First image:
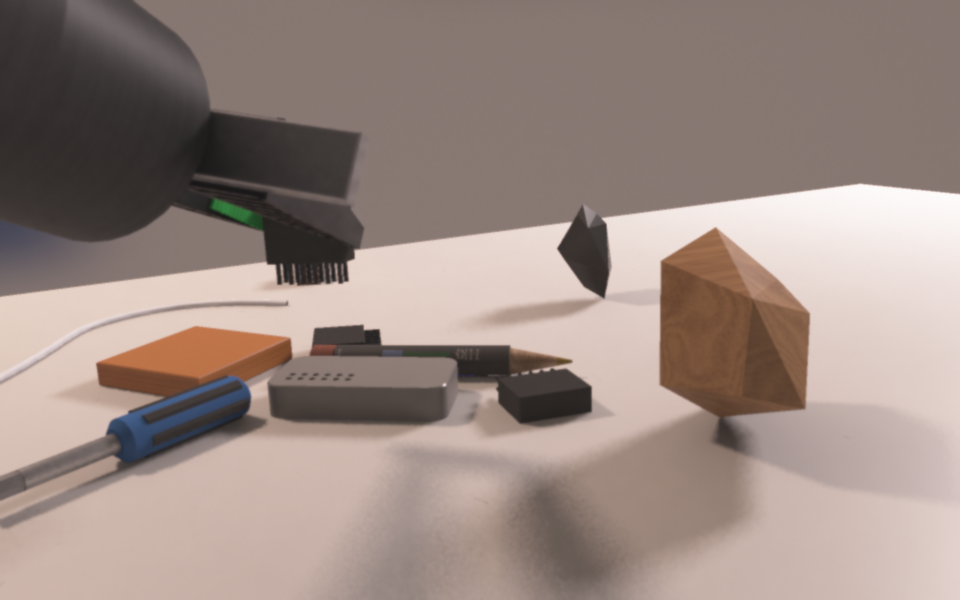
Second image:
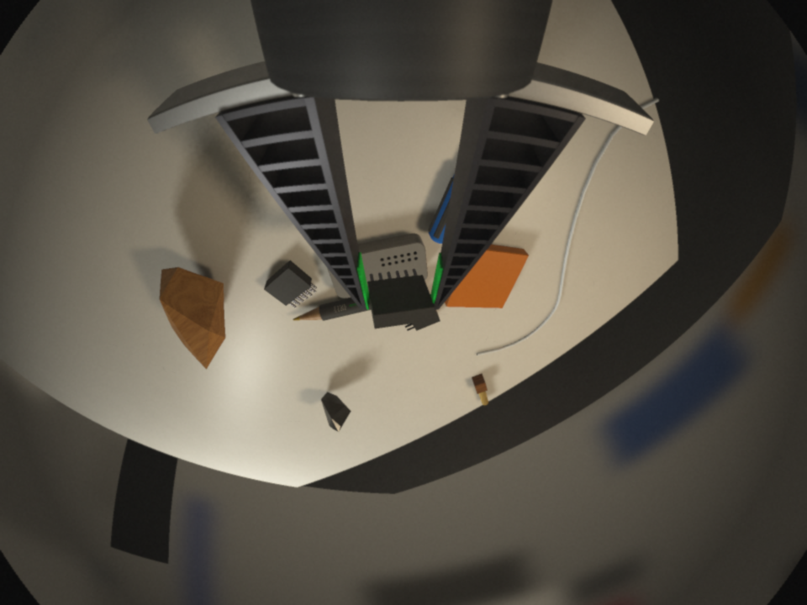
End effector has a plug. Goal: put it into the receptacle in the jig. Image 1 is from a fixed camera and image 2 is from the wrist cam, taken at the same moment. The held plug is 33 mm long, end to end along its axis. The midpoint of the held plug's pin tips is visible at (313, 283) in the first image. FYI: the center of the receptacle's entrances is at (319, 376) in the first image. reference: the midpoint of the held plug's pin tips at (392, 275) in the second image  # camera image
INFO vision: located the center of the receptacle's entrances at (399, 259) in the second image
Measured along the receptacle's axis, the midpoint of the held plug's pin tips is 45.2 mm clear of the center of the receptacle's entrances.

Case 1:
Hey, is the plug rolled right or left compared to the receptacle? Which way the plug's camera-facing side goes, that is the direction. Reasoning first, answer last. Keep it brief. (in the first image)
Across its leading end, its midline runs from (283, 283) to (343, 282)
Matched to the receptacle, that would run from (281, 284) to (345, 281)
So it's rolled about 8° left
Answer: Left
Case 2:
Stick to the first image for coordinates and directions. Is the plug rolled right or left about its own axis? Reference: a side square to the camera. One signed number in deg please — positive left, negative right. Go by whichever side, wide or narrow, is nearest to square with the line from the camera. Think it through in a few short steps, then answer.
Across its leading end, its midline runs from (283, 283) to (343, 282)
Square to the camera, that would run from (278, 286) to (346, 280)
So it's rolled about 27° left
Answer: 27
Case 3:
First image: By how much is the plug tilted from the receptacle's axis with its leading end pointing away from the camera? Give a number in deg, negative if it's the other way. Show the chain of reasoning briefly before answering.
If it were straight, the plug would be seen about 77° from end-on
It's seen about 82° from end-on
Its back end leans 82 - 77 = 5° away from the camera, so its leading end points toward the camera
Answer: -5
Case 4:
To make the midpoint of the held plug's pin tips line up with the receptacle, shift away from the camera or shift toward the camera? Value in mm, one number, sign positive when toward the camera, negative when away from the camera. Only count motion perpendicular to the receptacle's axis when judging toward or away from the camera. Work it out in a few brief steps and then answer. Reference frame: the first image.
The first image: leading end at (313, 283), receptacle at (319, 376)
The second image: leading end at (392, 275), receptacle at (399, 259)
Let g be the gap along the axis, d the offset away from the first image's camera, and s the offset to the right in the first image
s ≈ 0.3 mm
In the first image it looks 35.6 mm out along the axis: 0.95 g + 0.32 d = 35.6
In the second image it looks 8.4 mm out along the axis: 0.58 g + 0.79 d + 0.21 s = 8.4
Solving: g = 45.1 mm, d = -22.5 mm
Answer: -22.5
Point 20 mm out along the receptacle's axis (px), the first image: (315, 330)
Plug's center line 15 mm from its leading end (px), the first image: (309, 243)
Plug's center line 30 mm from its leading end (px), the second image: (403, 313)
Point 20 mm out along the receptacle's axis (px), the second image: (403, 275)
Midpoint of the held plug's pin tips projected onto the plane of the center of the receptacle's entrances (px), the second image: (384, 237)
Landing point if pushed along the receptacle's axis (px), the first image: (322, 395)
